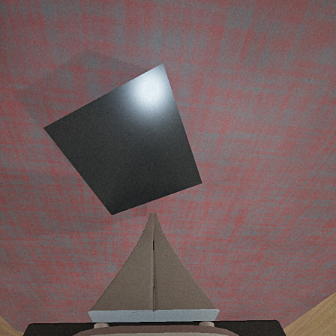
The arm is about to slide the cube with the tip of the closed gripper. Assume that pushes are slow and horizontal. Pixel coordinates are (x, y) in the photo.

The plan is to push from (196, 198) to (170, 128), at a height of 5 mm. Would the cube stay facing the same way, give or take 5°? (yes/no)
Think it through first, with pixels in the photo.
In the photo, it goes mostly up.
The center of mass is at (135, 140). Projected to the push's height, it's at (138, 132).
The push's line passes right of the center of mass.
Pushing up, right of the center of mass, turns it counterclockwise.
Answer: no
